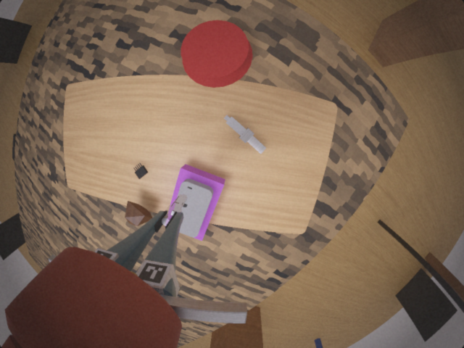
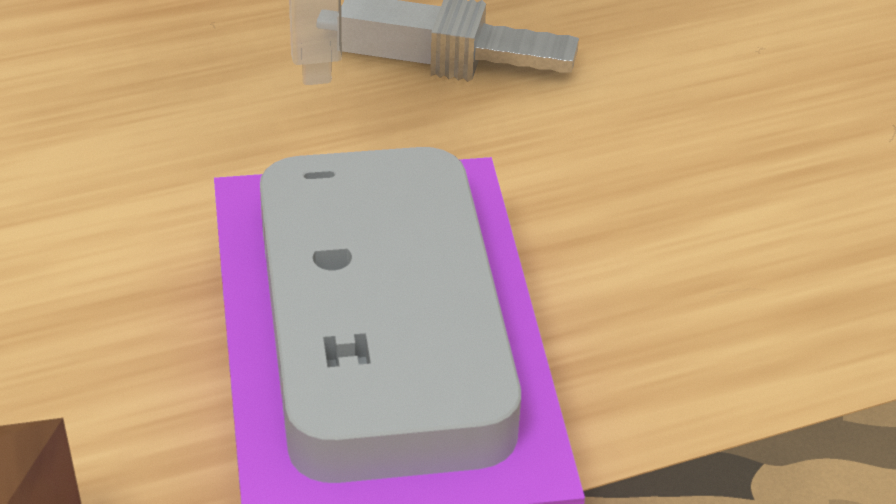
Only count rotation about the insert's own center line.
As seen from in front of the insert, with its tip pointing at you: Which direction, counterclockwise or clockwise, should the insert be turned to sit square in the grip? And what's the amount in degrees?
18° clockwise
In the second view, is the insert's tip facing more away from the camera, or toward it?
away
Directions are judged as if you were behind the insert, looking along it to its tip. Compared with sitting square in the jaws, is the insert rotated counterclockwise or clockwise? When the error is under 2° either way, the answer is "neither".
clockwise
